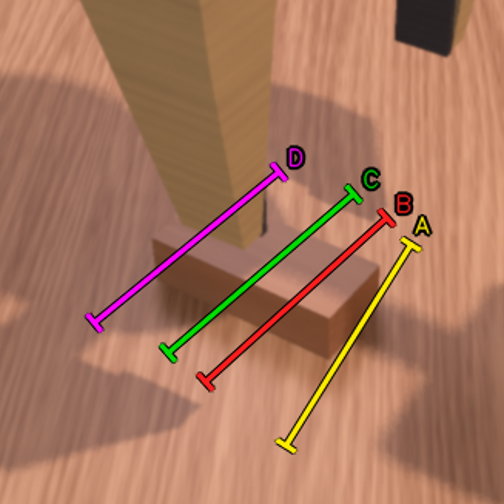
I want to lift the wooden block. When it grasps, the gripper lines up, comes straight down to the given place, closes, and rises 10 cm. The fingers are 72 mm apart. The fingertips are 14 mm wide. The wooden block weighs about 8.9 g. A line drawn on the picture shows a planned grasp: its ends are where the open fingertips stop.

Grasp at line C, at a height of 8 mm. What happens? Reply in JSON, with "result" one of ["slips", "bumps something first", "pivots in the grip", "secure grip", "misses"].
{"result": "secure grip"}
